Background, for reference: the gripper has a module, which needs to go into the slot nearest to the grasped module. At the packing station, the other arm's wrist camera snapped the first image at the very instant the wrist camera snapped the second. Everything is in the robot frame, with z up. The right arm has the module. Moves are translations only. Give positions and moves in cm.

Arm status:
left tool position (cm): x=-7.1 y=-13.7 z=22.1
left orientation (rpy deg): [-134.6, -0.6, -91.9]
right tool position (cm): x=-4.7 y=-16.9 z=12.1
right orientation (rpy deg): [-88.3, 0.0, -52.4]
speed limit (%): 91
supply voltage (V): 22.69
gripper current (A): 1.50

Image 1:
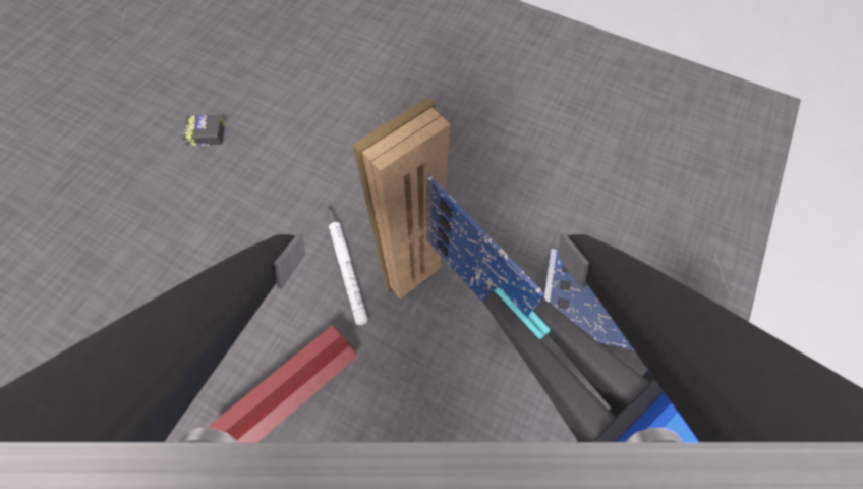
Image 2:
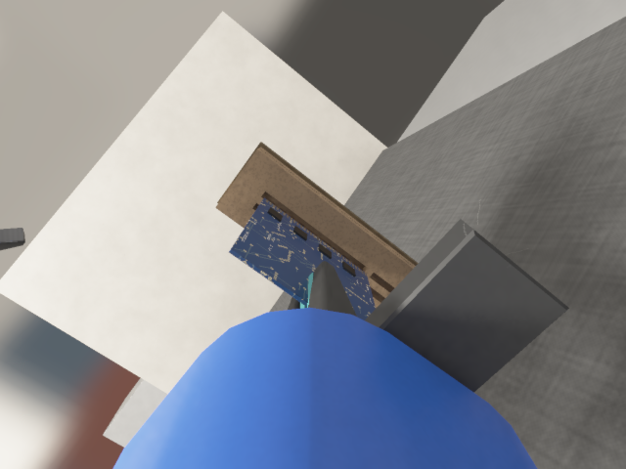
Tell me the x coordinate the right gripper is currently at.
-4.7 cm
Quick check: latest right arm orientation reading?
[-88.3, 0.0, -52.4]
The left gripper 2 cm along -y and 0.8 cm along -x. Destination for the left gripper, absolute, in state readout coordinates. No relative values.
x=-7.9 y=-15.7 z=22.1
